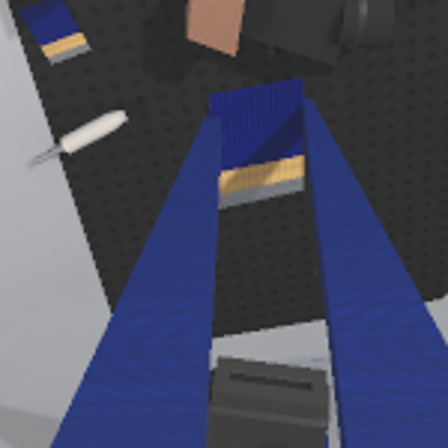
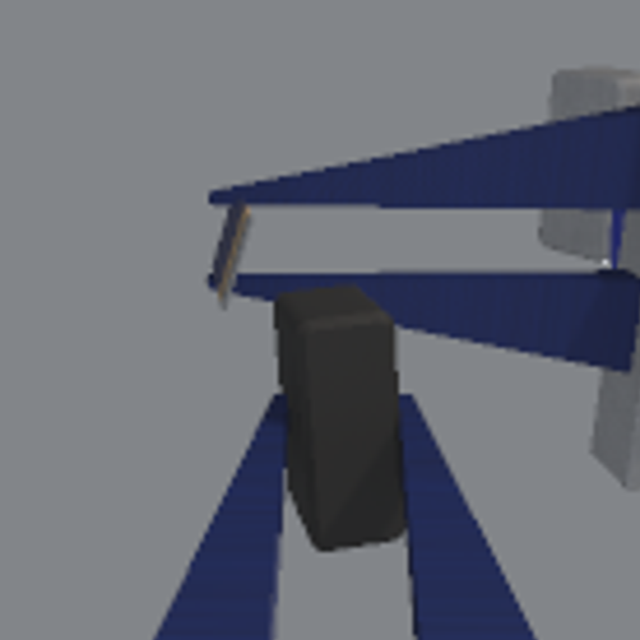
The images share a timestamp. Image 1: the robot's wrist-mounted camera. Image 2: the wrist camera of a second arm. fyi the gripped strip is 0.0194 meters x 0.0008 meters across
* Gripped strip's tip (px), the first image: [260, 198]
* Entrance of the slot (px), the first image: [270, 380]
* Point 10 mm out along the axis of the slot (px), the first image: [274, 354]
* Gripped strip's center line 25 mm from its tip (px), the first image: [257, 106]
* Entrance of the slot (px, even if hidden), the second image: [317, 382]
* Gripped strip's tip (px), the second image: [237, 265]
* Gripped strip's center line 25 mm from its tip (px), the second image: [226, 231]
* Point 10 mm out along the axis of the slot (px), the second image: [304, 364]
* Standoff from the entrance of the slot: 55.7 mm
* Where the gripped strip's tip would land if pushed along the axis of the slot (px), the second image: [286, 336]
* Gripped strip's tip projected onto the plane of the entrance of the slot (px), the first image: [242, 362]
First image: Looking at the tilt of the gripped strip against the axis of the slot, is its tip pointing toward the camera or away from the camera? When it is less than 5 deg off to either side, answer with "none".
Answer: none
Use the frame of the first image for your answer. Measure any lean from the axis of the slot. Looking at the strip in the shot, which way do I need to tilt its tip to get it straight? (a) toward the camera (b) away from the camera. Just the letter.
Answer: a
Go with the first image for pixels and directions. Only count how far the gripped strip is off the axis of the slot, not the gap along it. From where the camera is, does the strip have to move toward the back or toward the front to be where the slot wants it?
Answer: front
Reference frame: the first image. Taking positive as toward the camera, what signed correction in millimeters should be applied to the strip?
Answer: +3.9 mm
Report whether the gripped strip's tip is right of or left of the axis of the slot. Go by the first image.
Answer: Left
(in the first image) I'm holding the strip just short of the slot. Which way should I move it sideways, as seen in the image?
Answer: Right.
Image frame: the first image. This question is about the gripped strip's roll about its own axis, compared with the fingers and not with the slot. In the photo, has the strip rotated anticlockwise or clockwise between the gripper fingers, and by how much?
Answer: It has rotated 14° anticlockwise between the fingers.
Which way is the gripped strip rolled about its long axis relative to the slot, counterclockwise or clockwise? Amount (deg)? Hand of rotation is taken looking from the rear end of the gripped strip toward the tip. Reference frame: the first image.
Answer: Counterclockwise, 21 deg
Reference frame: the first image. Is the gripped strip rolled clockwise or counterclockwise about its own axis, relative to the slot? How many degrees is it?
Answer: Counterclockwise, 21 deg
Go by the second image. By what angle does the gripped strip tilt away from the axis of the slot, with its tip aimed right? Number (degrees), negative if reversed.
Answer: -2
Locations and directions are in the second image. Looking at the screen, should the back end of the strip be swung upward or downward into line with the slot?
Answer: downward
